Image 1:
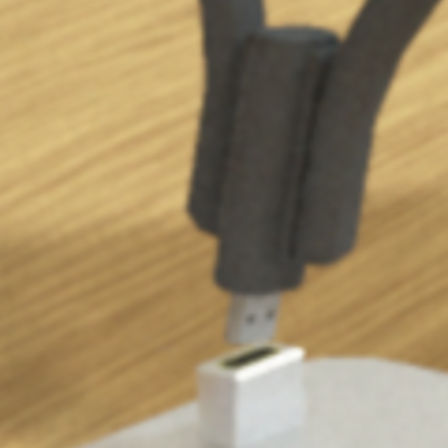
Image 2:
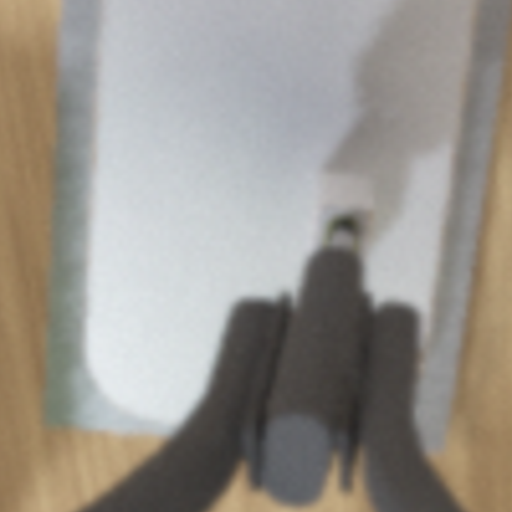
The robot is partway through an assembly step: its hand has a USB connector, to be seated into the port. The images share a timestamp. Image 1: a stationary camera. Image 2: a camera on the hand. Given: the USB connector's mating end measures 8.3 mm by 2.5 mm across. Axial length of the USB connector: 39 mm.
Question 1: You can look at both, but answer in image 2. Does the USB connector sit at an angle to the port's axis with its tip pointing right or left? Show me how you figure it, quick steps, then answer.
Tip at (340,259)
30 mm back along its center line: (307,411)
If it were straight, that would be at (346,380)
The difference has a component of 41.0 px left
At about 9.73 px/mm, that's 41.0 / 9.73 = 4.2 mm
Its rear end leans asin(4.2 / 30) = 8° that way, so its tip points right
So: right

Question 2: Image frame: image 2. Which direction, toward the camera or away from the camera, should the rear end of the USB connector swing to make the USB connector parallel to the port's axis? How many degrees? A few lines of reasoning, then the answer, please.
If it were straight, the USB connector would be seen about 25° from end-on
It's seen about 33° from end-on
Its rear end leans 33 - 25 = 8° away from the camera, so its tip points toward the camera
So: toward, 8 degrees

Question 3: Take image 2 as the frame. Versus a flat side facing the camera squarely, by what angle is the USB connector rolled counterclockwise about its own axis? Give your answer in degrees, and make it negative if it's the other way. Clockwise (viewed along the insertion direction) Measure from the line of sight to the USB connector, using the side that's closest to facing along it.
5

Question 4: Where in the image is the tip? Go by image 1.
(248,339)

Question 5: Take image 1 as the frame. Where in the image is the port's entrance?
(249,357)

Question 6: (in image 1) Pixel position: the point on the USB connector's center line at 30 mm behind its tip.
(287,102)

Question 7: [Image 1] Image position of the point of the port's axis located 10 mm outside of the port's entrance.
(247,279)

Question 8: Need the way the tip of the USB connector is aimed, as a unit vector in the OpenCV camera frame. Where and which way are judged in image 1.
[-0.13, 0.92, 0.36]

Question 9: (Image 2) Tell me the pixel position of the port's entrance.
(340,251)

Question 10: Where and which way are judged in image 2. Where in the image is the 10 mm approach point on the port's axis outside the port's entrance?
(341,287)

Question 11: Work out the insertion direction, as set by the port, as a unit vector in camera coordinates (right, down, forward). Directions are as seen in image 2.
[-0.11, -0.42, 0.90]

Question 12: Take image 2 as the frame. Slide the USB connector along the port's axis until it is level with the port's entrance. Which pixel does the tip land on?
(340,251)

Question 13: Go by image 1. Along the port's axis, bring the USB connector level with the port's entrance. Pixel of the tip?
(249,358)
